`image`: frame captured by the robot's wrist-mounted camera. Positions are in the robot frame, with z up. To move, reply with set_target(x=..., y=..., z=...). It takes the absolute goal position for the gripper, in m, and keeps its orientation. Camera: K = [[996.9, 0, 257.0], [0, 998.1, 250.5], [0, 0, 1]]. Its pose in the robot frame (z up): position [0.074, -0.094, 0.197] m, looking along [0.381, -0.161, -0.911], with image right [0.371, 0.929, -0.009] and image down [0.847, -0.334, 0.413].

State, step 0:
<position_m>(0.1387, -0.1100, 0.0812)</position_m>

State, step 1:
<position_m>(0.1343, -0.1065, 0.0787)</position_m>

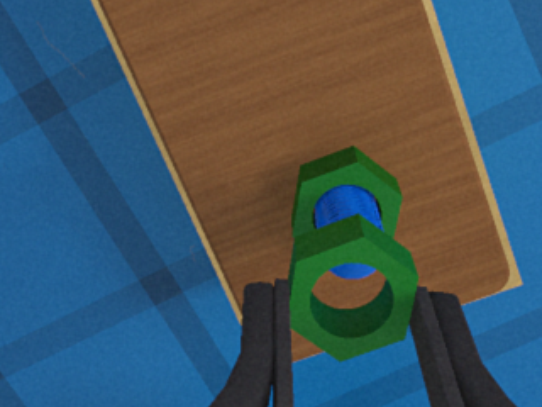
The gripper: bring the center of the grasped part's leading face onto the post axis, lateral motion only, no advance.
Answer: set_target(x=0.1351, y=-0.1051, z=0.0787)
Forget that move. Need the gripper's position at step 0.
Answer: (0.1387, -0.1100, 0.0812)
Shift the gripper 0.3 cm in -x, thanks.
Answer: set_target(x=0.1313, y=-0.1065, z=0.0787)
